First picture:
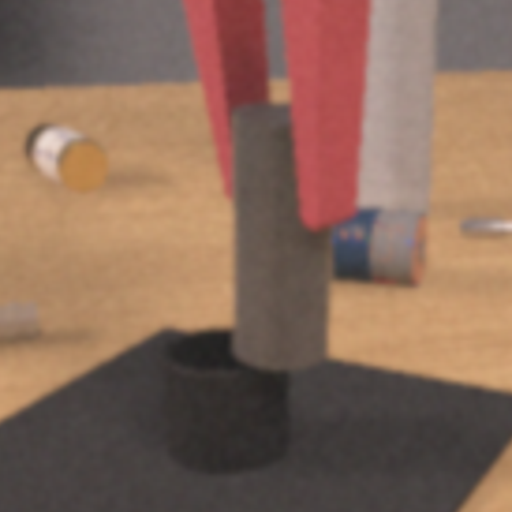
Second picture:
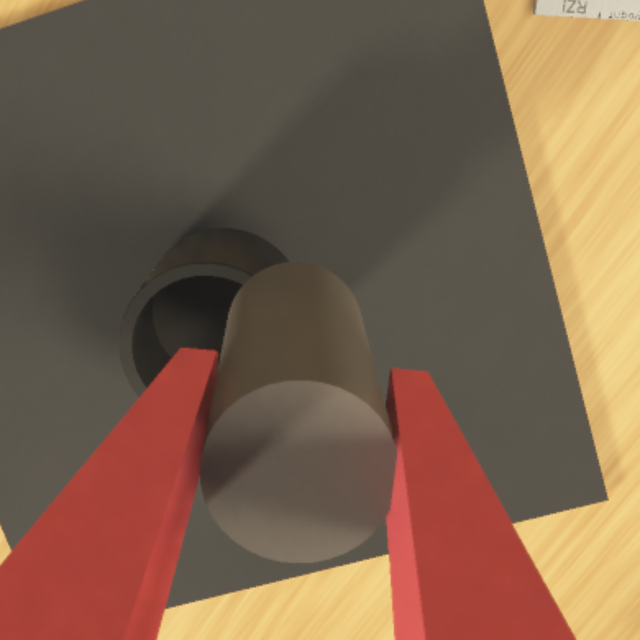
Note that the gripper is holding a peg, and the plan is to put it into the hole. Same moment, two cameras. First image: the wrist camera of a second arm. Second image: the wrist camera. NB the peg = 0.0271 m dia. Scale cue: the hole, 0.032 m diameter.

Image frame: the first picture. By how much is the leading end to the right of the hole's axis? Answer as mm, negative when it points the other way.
17

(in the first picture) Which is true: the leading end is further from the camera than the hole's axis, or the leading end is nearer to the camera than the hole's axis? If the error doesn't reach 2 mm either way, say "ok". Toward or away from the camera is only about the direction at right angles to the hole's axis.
nearer

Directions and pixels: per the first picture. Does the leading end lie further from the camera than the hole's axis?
no

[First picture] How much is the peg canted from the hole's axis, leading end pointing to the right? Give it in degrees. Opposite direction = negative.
-3

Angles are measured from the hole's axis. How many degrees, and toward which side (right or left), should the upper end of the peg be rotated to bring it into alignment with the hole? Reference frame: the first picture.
3° to the left

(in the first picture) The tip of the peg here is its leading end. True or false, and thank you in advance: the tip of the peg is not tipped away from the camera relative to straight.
False

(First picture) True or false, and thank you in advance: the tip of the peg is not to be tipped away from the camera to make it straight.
True
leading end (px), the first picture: [281, 350]
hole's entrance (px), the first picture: [223, 349]
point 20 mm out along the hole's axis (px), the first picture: [219, 283]
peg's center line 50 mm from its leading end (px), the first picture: [284, 174]
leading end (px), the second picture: [294, 327]
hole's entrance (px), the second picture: [207, 349]
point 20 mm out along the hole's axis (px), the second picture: [194, 385]
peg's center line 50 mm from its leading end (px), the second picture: [298, 427]
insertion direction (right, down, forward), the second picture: [0.06, -0.28, 0.96]
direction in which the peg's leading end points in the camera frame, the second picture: [0.00, -0.26, 0.97]
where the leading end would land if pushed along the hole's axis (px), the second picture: [295, 322]
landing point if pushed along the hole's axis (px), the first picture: [281, 359]

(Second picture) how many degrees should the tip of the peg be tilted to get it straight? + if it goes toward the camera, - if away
+2°

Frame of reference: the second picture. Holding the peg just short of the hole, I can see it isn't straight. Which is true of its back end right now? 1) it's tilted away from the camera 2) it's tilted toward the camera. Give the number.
2
